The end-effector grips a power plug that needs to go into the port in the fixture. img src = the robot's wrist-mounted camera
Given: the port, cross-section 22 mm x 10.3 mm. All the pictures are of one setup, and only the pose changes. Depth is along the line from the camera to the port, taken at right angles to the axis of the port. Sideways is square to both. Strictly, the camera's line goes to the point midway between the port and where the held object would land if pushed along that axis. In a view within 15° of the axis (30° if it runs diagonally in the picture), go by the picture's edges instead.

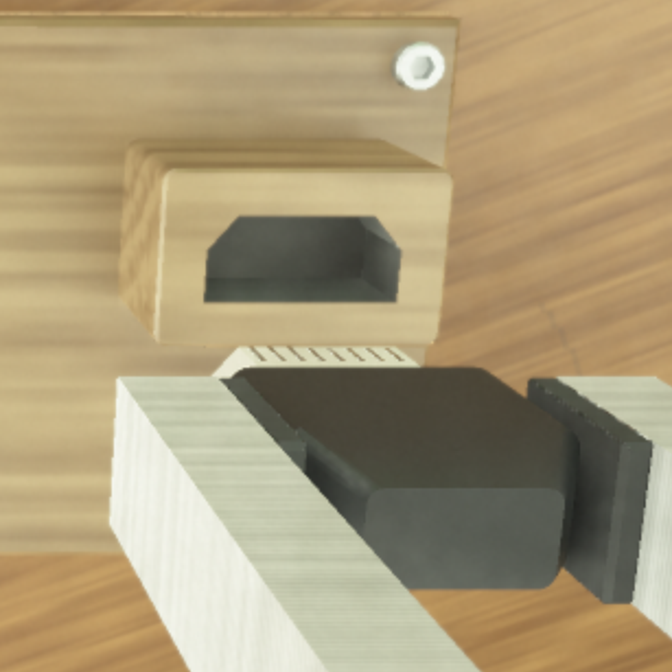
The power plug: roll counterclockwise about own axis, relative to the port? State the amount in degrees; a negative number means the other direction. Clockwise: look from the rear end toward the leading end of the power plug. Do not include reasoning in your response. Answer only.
0

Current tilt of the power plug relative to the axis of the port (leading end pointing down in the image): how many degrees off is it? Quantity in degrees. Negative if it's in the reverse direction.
0

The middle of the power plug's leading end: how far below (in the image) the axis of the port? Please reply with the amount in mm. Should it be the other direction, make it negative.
6

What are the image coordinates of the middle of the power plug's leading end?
(312, 394)

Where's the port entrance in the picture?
(303, 259)

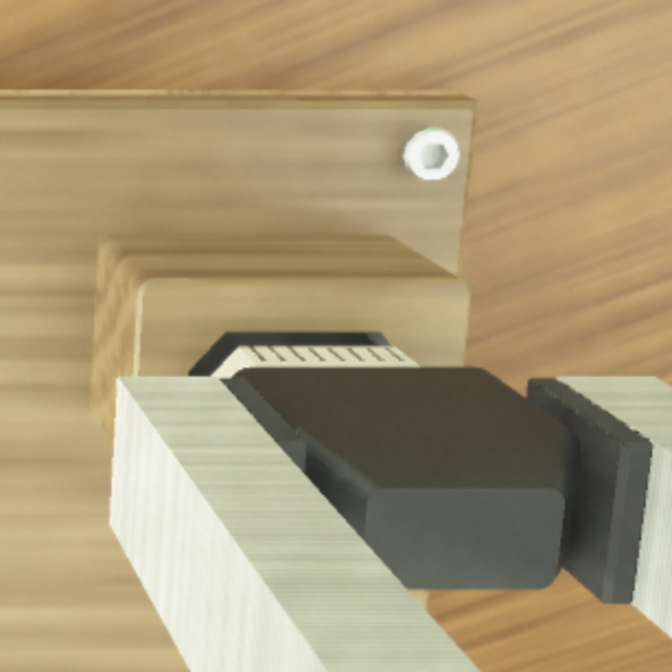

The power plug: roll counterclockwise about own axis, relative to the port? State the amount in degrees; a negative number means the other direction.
0

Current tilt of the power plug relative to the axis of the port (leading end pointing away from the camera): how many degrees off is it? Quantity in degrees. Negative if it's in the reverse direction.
0

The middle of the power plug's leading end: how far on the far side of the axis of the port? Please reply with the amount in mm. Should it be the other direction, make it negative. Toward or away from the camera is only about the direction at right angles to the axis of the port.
0

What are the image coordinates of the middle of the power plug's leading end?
(312, 394)

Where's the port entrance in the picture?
(299, 381)

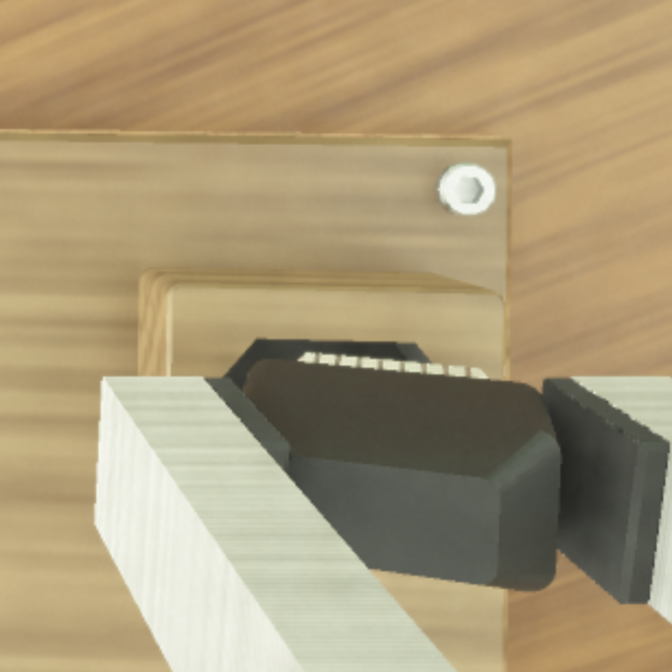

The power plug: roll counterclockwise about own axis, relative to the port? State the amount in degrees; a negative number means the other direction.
0

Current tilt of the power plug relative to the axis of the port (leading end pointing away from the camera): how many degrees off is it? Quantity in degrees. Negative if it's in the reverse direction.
14

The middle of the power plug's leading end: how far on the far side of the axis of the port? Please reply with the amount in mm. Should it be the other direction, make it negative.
3

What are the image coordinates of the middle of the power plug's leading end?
(389, 409)

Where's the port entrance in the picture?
(334, 392)

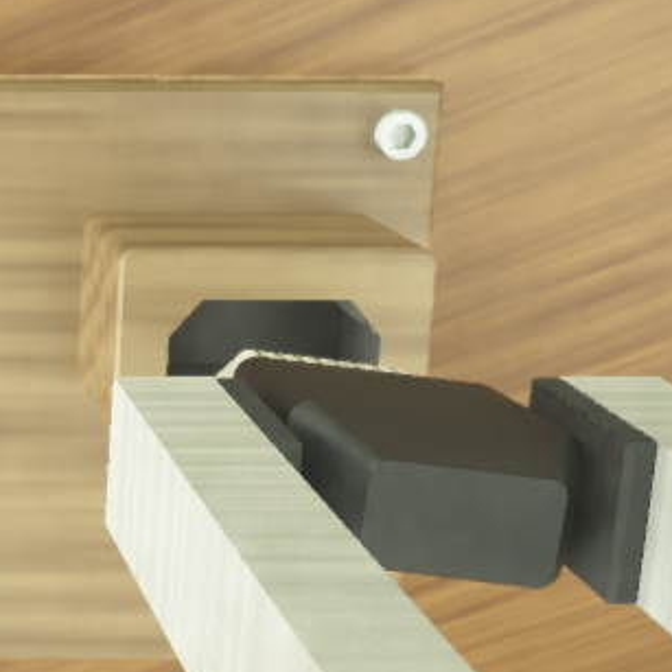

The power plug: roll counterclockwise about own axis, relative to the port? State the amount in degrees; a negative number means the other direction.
-7

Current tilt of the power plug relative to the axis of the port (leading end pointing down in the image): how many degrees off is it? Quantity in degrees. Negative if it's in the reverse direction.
4

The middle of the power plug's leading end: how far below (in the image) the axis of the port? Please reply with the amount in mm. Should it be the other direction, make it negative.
2

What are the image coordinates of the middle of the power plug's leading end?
(313, 407)

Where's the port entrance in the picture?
(274, 347)

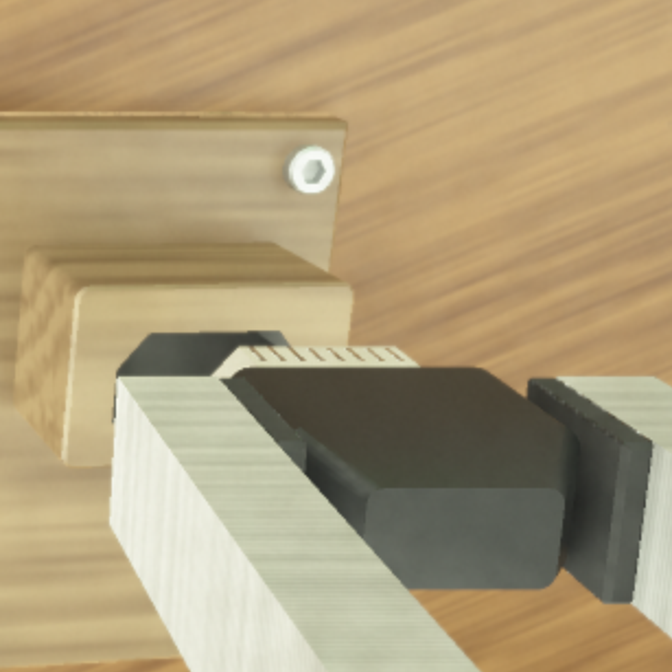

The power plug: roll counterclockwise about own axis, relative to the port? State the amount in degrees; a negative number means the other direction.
2

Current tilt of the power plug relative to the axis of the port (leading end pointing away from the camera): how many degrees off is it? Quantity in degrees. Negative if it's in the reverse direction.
7

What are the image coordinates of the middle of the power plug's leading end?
(312, 394)

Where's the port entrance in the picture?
(210, 376)
